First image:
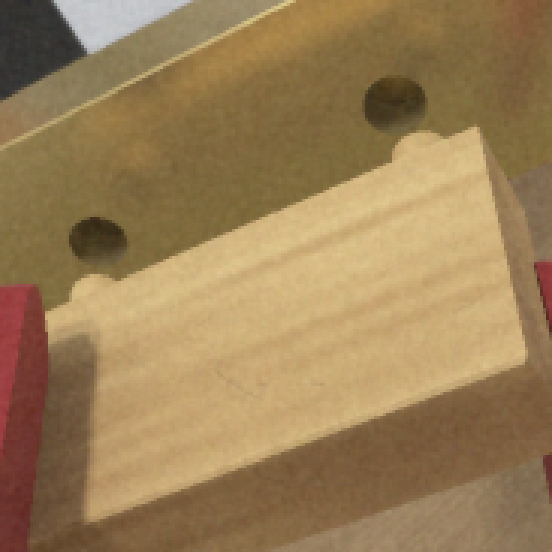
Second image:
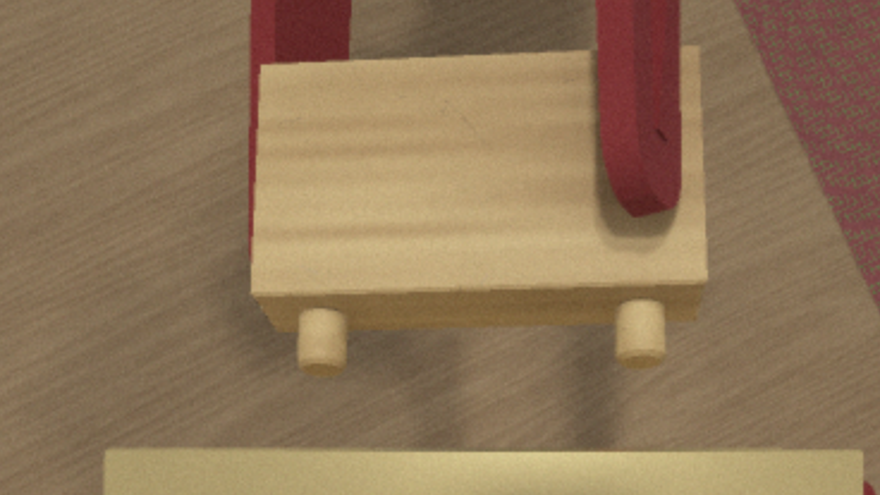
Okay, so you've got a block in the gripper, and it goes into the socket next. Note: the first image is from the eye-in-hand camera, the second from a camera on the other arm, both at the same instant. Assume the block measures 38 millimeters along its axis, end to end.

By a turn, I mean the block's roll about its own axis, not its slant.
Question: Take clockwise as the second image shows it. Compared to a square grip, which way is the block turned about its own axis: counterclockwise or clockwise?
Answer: clockwise

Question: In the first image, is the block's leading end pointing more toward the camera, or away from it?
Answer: away
